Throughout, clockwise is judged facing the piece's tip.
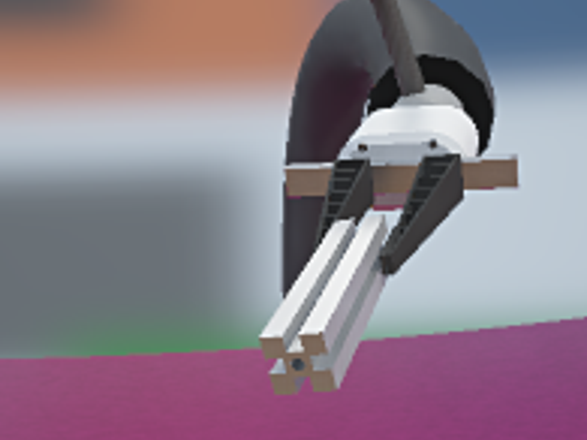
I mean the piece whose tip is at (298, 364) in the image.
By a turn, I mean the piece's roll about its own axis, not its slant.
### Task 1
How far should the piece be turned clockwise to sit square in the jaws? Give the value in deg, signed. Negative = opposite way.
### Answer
+7.1
